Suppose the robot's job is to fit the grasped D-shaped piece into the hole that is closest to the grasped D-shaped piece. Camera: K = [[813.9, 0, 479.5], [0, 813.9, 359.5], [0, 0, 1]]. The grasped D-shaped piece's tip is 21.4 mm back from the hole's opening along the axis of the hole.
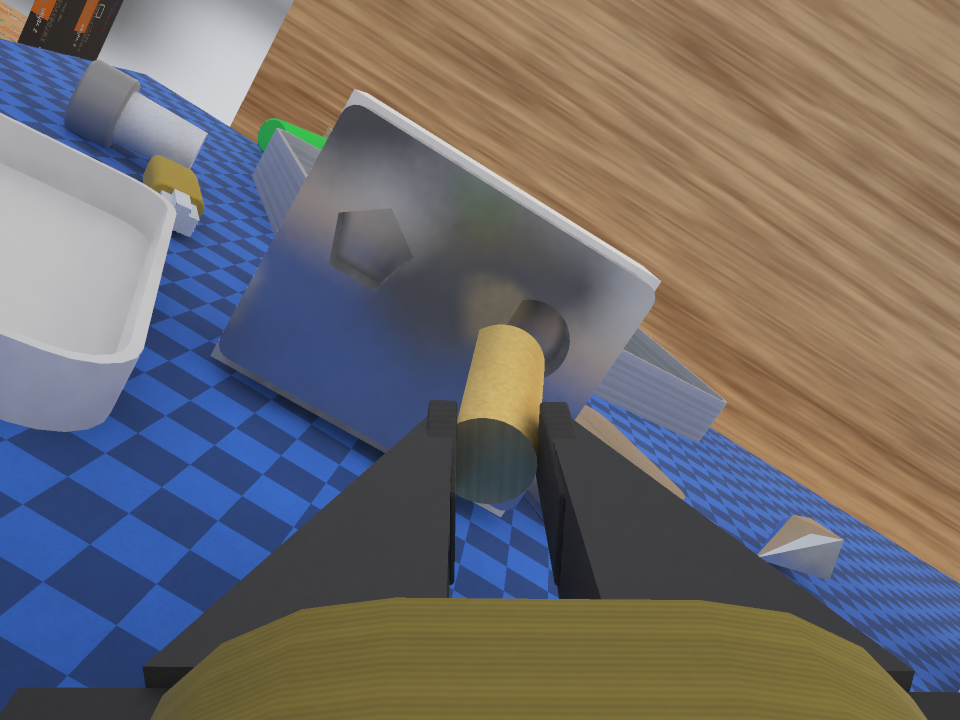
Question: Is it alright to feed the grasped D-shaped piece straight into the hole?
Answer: No. Swing the grasped D-shaped piece's back end 6° right and 12° toward the top of the picture, pivoting on its tip. Twist it 30° clockwise, as seen from its back end. Move the grasped D-shaped piece 6.2 mm right and 1.2 mm toward the bottom of the picture. Then guide it straight in.
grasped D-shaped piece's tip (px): [502, 362]
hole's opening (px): [527, 341]
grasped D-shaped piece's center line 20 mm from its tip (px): [493, 414]
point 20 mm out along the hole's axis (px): [533, 366]
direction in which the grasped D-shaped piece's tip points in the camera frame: [0.10, -0.46, 0.88]
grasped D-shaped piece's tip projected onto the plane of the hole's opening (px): [499, 336]
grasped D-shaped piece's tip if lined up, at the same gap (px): [533, 368]
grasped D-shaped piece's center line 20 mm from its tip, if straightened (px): [505, 394]
